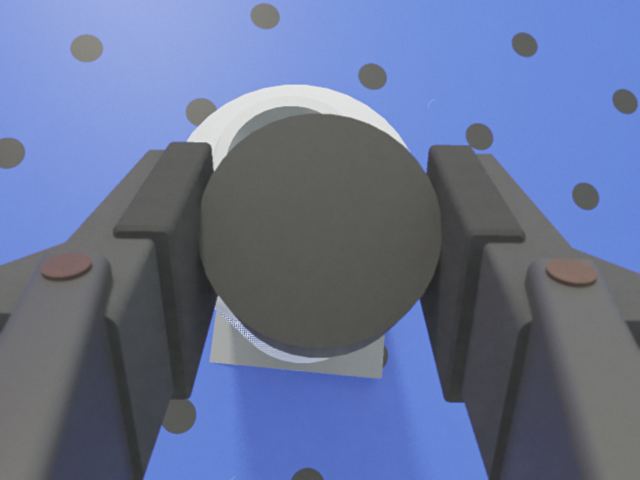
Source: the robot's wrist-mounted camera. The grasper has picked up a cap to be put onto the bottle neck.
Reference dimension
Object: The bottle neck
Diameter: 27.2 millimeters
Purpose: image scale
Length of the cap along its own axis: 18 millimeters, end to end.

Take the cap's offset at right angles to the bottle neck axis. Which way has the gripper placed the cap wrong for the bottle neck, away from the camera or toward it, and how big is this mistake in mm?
Toward the camera, 16.5 mm.

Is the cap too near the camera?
Yes

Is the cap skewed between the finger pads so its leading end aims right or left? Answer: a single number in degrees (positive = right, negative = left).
-1

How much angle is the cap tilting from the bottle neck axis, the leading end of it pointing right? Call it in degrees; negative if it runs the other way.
-1
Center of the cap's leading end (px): (318, 255)
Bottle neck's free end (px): (290, 164)
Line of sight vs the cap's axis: 14°
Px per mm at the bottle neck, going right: 5.8
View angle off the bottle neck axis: 22°
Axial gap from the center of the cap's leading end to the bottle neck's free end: 1.2 mm
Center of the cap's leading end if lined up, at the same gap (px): (289, 162)
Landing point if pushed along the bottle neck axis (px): (318, 256)
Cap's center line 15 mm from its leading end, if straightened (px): (318, 229)
